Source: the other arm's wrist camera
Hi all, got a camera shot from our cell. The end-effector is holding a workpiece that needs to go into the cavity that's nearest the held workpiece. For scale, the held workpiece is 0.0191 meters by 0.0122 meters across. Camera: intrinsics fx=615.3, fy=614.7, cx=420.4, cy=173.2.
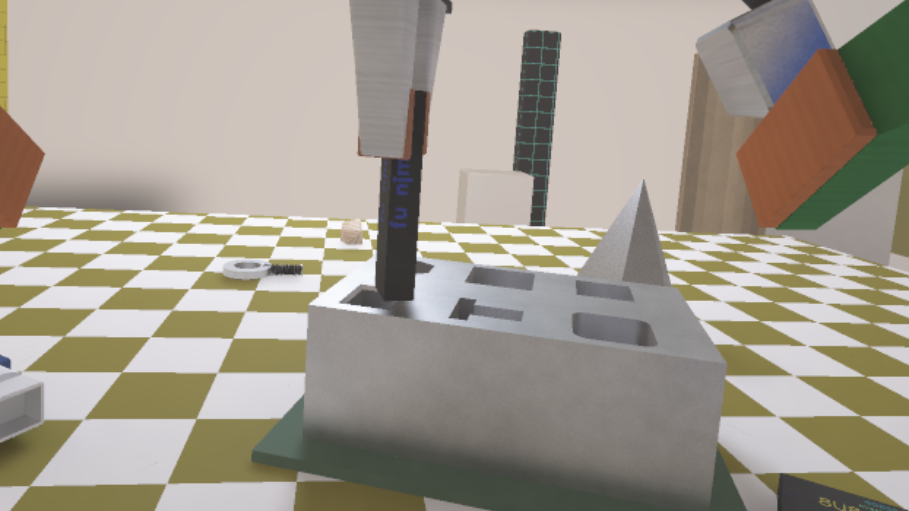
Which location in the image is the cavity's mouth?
(373, 296)
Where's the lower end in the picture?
(393, 293)
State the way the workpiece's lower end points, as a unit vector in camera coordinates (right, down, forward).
[-0.06, 0.99, 0.11]
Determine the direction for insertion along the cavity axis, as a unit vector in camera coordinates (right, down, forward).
[-0.06, 0.99, 0.11]
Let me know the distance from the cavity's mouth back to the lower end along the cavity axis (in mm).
2 mm
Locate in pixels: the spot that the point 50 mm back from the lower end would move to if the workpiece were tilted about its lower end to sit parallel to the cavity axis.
(401, 171)
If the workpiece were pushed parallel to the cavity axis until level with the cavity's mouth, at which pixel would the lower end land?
(393, 297)
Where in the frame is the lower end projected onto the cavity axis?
(374, 292)
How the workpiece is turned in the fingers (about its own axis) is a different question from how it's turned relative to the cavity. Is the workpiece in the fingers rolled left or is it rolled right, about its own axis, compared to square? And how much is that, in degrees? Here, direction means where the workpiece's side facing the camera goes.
Right, 28°
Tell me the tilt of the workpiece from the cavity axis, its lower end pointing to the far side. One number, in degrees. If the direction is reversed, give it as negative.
0
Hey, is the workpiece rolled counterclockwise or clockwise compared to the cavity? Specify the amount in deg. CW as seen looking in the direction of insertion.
Counterclockwise, 28°
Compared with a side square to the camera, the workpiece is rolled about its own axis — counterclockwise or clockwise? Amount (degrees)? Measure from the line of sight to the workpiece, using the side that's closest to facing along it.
Counterclockwise, 13°
